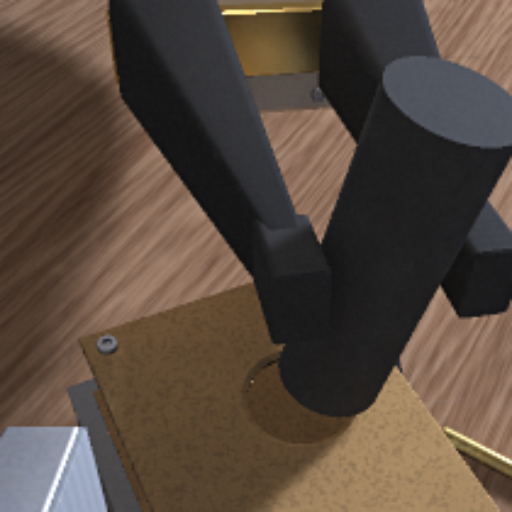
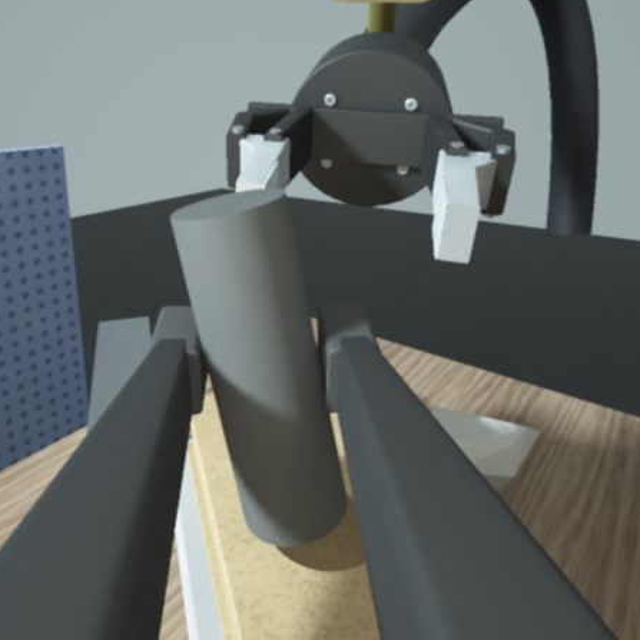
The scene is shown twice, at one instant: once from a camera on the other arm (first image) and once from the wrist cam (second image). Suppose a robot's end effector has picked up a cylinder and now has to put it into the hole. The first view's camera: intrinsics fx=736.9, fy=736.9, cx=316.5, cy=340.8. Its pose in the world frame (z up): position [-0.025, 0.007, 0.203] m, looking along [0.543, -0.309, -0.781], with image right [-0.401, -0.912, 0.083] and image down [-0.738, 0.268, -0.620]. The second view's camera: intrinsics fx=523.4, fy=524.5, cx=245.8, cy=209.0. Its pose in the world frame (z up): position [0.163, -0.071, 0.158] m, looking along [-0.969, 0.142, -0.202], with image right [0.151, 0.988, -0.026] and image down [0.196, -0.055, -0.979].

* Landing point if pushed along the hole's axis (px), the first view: (327, 387)
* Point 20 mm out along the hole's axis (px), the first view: (306, 342)
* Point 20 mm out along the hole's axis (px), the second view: (324, 445)
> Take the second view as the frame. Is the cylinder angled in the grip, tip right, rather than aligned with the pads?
Yes
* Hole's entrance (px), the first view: (300, 395)
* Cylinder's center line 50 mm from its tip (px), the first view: (406, 206)
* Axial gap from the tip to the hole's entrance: 6 mm
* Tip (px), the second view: (294, 502)
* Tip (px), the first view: (330, 373)
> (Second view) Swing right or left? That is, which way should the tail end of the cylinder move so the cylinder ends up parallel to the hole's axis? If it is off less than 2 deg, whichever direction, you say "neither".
Right
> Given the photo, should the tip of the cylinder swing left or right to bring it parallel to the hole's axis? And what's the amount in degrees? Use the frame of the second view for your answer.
Left, 11 deg
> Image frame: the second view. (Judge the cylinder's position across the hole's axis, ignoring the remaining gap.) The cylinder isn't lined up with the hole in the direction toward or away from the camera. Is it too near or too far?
Too near
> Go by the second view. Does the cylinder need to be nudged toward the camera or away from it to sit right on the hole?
Away from it
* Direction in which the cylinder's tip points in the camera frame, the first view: [-0.26, 0.63, 0.73]
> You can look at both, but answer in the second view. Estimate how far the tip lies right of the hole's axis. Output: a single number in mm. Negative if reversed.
-7
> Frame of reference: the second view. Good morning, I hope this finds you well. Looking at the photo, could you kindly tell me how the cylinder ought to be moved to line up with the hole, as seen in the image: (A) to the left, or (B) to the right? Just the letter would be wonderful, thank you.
B
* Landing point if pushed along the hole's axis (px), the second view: (295, 524)
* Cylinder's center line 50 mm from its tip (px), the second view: (250, 302)
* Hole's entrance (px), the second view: (323, 520)
